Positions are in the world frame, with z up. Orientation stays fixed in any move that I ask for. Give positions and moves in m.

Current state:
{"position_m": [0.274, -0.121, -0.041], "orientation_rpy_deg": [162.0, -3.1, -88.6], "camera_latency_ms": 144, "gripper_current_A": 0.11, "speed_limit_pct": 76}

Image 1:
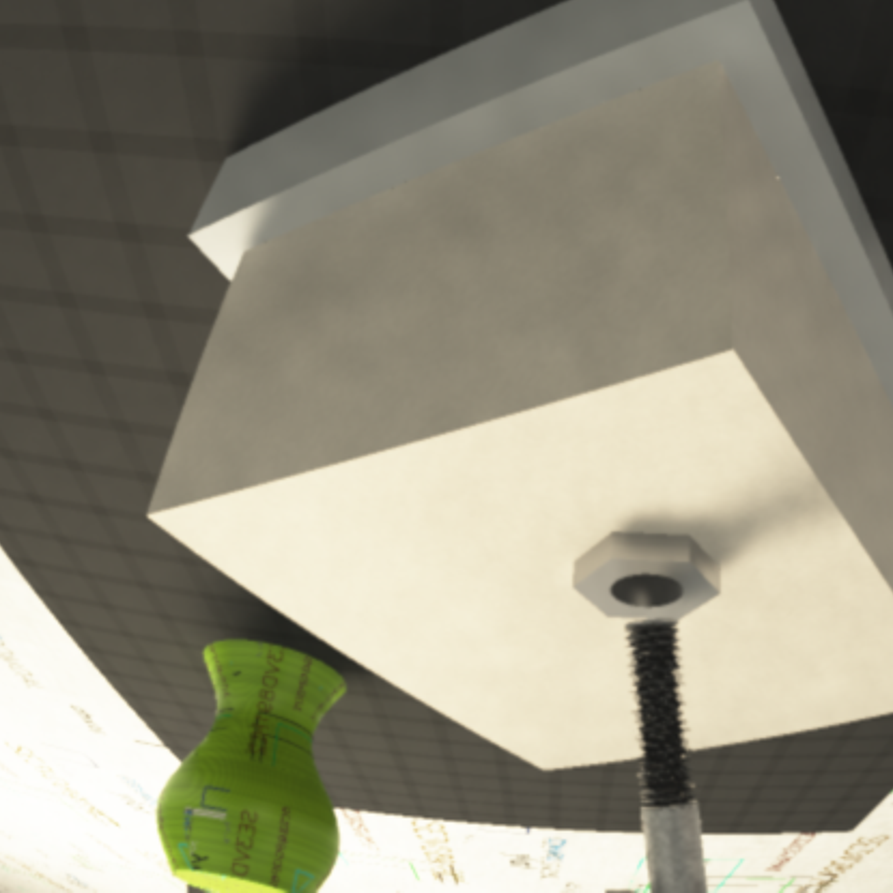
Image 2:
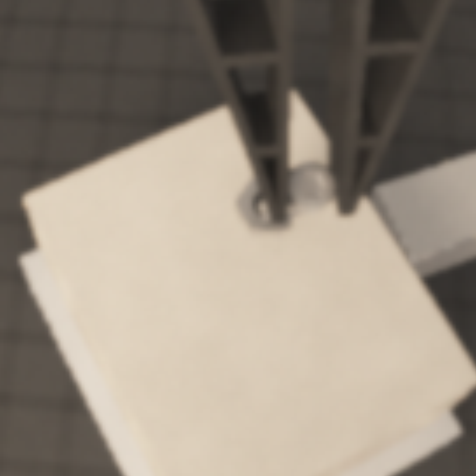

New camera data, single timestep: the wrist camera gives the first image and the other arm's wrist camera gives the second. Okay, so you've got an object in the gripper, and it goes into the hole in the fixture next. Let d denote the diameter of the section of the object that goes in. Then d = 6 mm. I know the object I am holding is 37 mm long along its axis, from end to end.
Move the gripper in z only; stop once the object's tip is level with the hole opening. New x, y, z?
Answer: [0.274, -0.121, -0.043]
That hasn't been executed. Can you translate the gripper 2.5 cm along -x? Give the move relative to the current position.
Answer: [-0.025, 0.000, 0.000]
